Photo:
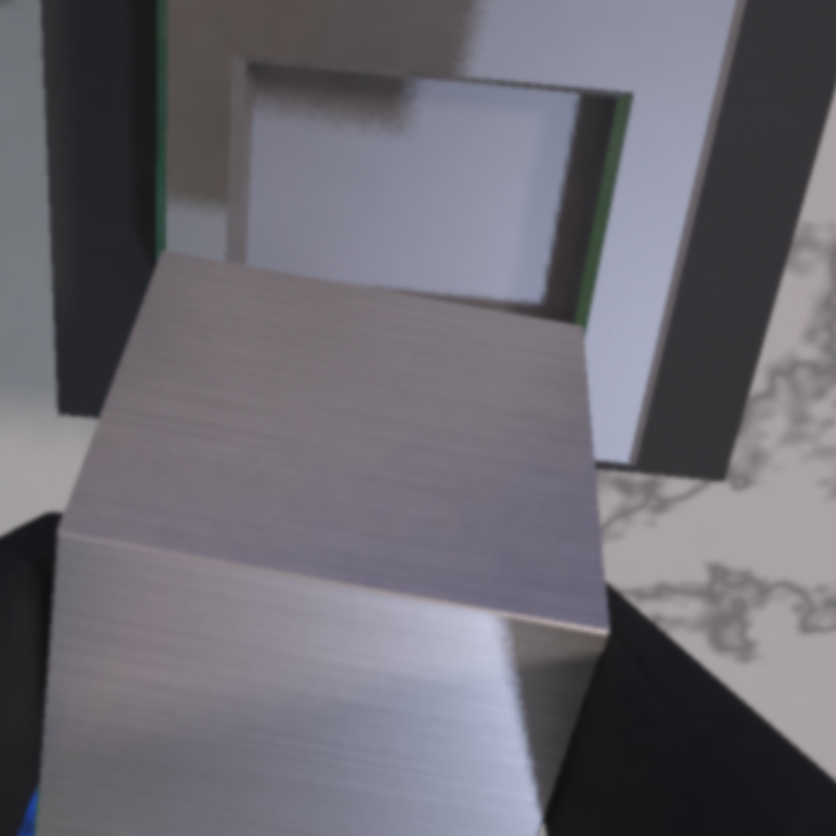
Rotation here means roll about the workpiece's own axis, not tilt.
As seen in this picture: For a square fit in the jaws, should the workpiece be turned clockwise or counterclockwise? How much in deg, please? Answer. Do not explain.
4° counterclockwise
